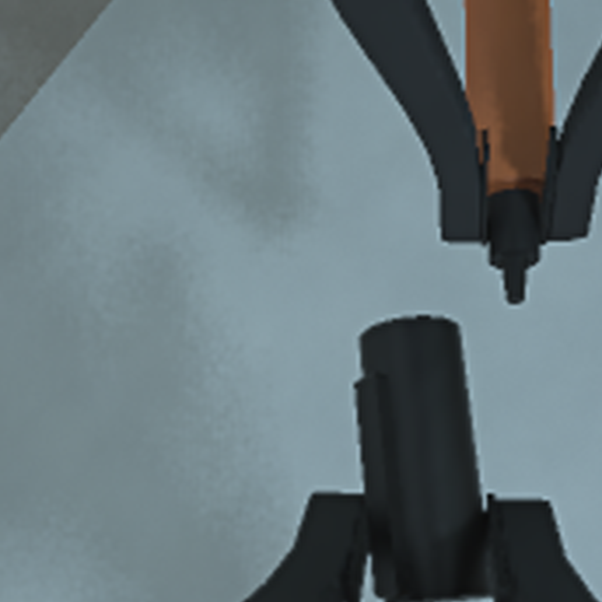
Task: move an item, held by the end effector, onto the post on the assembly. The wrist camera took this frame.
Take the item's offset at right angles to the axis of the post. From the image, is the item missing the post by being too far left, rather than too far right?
Yes
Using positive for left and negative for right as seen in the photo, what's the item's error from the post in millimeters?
+18.0 mm
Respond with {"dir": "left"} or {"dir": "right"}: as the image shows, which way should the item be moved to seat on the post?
{"dir": "right"}
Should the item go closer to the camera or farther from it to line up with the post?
Farther
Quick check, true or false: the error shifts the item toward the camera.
True
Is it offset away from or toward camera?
Toward
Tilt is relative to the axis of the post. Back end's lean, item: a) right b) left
a
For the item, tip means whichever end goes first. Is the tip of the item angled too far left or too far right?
Too far left
